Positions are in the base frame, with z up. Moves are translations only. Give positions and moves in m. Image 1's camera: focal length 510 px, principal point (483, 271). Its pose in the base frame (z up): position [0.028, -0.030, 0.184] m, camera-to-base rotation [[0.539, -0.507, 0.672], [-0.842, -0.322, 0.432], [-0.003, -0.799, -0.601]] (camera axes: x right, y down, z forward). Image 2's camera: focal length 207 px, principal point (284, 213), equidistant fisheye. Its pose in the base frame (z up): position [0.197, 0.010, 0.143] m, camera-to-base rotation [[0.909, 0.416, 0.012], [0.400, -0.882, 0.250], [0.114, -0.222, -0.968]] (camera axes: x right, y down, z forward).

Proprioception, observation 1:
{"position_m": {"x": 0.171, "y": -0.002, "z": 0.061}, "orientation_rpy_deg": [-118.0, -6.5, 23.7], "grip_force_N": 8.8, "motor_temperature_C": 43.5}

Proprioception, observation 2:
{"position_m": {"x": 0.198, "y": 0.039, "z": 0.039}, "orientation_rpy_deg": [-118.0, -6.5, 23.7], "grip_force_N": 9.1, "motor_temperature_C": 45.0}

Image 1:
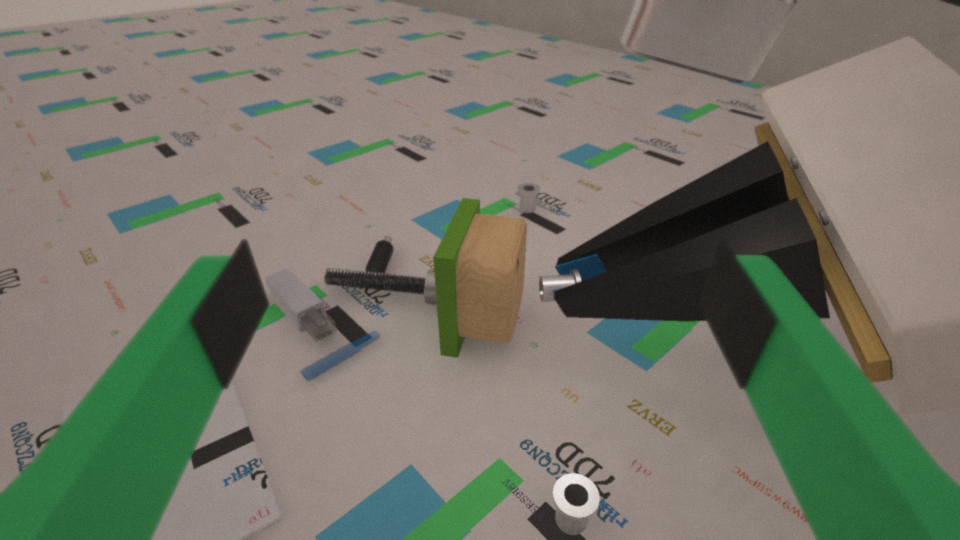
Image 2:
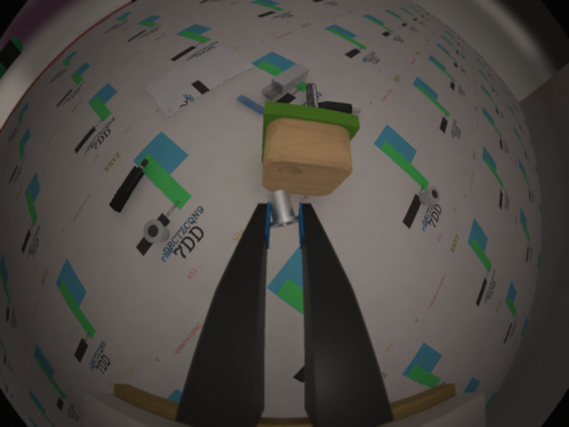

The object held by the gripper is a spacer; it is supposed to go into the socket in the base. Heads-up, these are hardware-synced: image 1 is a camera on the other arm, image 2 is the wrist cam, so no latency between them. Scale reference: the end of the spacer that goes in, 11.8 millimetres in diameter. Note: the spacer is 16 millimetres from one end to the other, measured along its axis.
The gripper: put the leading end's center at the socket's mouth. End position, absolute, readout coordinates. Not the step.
{"x": 0.199, "y": 0.052, "z": 0.043}
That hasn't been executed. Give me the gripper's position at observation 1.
{"x": 0.171, "y": -0.002, "z": 0.061}
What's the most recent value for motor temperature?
45.0 C
